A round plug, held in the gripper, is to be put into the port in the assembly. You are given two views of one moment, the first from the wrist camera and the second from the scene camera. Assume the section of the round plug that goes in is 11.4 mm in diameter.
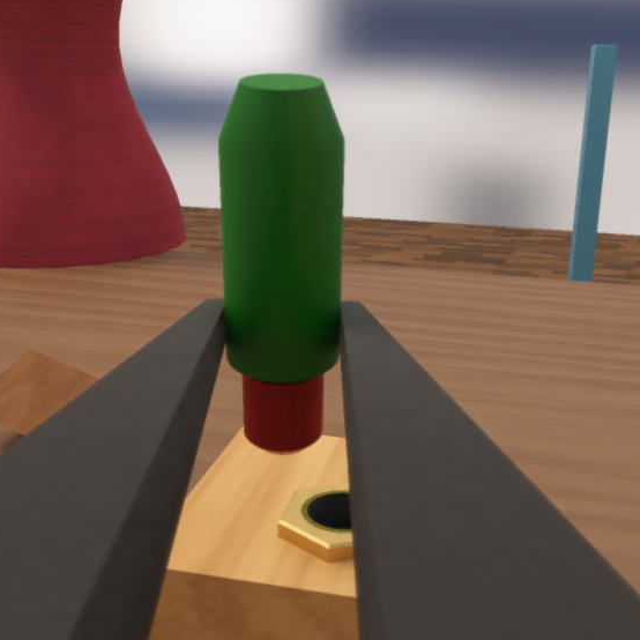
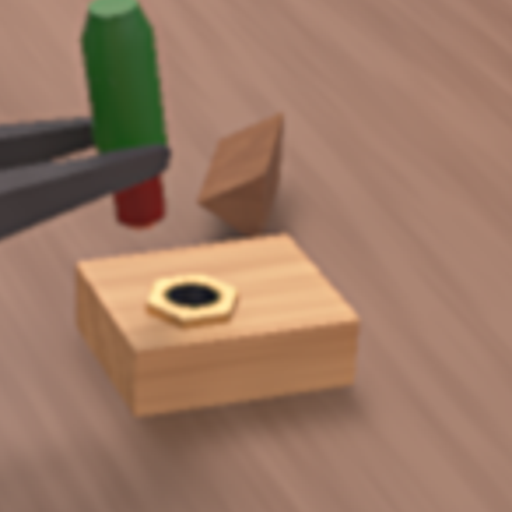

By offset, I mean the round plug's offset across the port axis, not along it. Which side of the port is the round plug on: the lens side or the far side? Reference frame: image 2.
the far side

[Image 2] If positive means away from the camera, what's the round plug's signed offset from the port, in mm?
+3.6 mm

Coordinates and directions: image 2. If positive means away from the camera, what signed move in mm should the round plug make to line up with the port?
-3.6 mm

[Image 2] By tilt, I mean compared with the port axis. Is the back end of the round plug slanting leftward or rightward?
It slants leftward.

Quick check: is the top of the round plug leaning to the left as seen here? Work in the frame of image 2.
Yes.

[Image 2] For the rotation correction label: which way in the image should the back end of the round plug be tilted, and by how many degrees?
Right, 8.2°

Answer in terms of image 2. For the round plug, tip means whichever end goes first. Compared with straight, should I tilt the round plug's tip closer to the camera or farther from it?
Closer to the camera.

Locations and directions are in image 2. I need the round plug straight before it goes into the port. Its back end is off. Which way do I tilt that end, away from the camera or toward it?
Away from the camera.

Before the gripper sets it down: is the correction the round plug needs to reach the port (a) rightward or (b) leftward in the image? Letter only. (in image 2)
a

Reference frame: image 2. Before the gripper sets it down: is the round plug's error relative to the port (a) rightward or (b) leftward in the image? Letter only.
b

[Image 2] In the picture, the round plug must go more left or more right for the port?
More right
